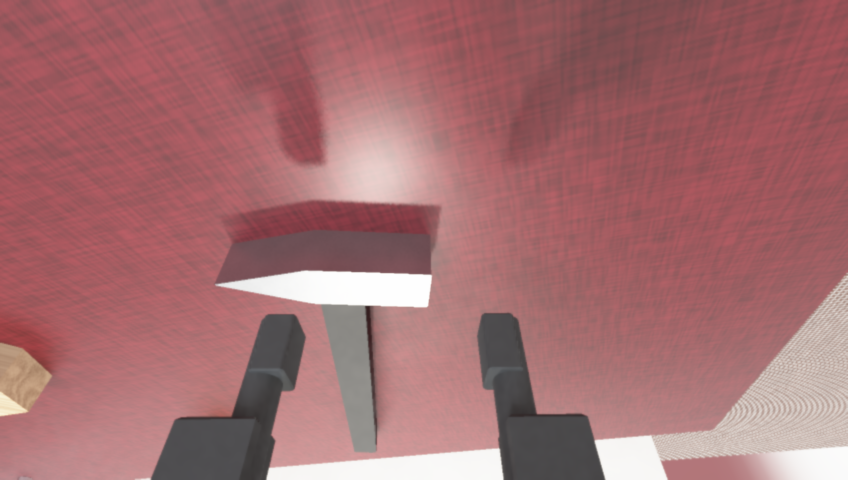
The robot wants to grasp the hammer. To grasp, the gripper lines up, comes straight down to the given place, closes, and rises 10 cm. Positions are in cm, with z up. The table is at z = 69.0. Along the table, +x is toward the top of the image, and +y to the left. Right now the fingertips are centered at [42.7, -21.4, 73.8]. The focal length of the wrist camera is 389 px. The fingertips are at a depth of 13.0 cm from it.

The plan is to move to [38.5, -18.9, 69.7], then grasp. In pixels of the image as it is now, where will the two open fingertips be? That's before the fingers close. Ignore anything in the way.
[286, 297] and [409, 296]

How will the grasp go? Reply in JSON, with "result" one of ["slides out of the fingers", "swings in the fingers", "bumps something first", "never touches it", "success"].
{"result": "success"}

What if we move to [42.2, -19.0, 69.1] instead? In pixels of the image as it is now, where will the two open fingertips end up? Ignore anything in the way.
[270, 235] and [409, 235]

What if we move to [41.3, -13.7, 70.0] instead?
[145, 265] and [285, 265]

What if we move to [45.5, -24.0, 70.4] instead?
[381, 194] and [555, 194]

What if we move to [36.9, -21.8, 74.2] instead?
[340, 402] and [476, 401]
